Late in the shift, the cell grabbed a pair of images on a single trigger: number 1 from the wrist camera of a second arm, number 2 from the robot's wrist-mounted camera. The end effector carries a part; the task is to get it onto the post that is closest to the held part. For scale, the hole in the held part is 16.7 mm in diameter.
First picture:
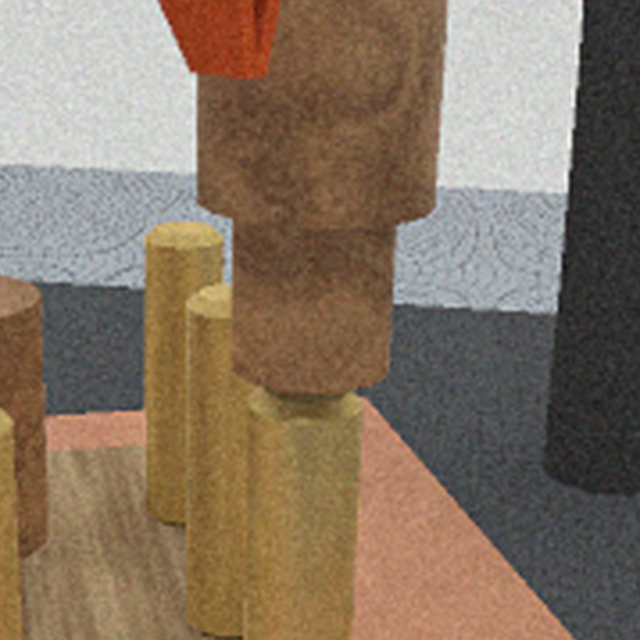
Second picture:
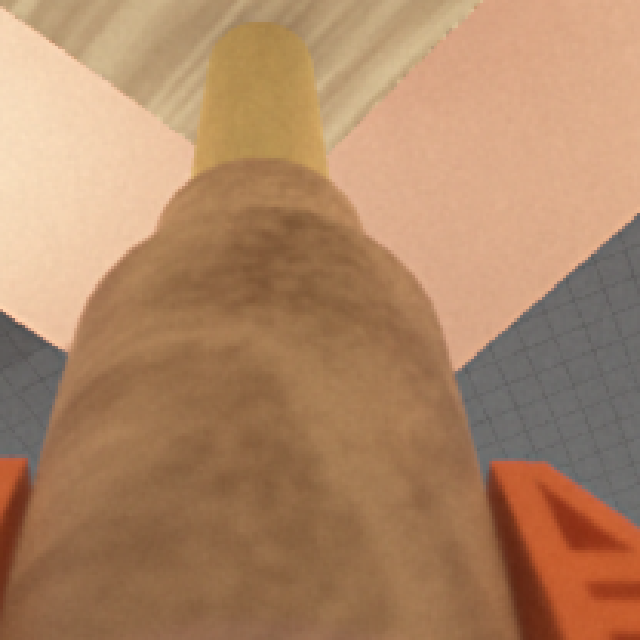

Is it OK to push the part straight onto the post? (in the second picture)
Yes. It's lined up and straight, so slide it straight on.
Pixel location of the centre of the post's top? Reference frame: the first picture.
[305, 388]
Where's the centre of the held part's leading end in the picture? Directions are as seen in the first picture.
[309, 367]
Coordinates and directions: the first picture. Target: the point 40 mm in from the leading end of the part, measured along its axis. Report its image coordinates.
[320, 55]
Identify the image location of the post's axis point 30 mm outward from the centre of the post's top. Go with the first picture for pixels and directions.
[313, 162]
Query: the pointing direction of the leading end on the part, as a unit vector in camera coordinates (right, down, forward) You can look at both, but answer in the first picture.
[-0.03, 0.94, 0.35]
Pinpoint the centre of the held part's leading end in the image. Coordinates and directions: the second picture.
[259, 255]
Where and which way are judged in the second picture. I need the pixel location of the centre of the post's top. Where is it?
[259, 237]
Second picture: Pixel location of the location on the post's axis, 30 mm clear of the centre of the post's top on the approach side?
[259, 409]
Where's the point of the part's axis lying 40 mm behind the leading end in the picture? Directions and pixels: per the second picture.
[258, 529]
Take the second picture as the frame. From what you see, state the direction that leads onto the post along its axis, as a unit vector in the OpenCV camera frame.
[0.01, -0.69, 0.73]
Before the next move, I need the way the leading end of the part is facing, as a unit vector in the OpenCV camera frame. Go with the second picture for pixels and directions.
[0.01, -0.69, 0.73]
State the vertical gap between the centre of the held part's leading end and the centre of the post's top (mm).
3.0 mm
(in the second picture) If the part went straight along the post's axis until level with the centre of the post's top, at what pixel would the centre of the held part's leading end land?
[259, 242]
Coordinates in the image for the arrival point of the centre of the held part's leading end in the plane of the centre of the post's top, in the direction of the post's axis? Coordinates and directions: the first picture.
[308, 388]
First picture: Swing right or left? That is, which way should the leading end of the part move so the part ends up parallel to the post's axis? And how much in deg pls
0°
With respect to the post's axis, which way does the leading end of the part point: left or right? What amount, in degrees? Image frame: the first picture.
0°
